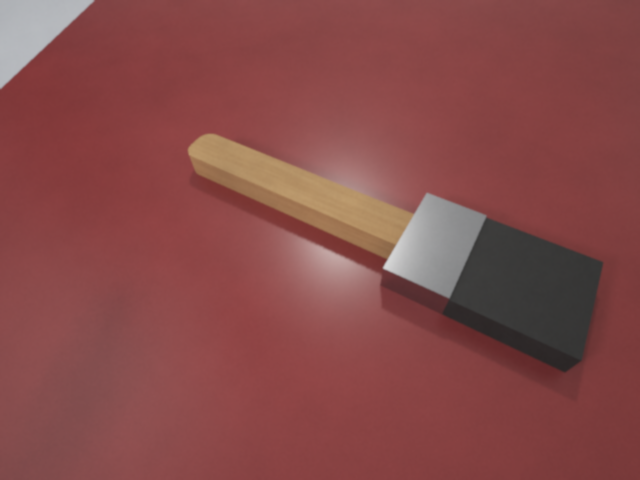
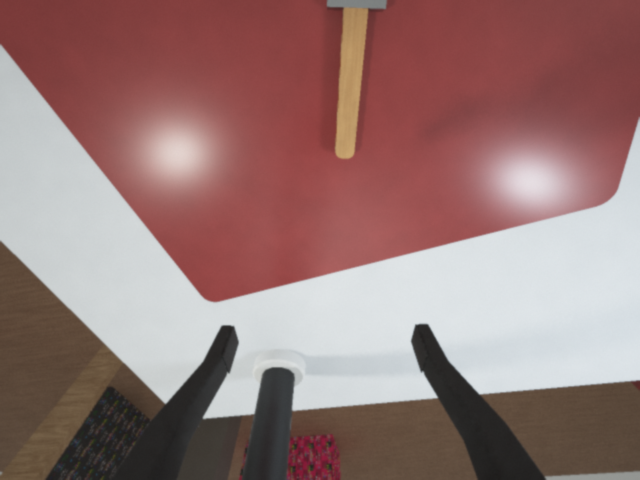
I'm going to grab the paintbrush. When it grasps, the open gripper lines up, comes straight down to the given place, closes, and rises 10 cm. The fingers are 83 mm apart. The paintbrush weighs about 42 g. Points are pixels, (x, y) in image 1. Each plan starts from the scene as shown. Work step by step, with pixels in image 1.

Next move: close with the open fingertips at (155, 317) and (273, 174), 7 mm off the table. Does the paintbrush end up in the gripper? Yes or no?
Way in: a finger hits the paintbrush at (284, 170).
Answer: No

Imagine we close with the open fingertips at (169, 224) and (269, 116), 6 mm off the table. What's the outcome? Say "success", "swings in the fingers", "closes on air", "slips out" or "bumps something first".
Way in: clear.
The fingers overlap it by 6 mm from their tips.
Width at the pads: 17 mm
Once gripped, the pads press on it head-on.
Weight: about 42 g
Center of mass: (398, 235), 91 mm horizontally from the middle of where it's gripped
The pads can hold that.
Answer: success
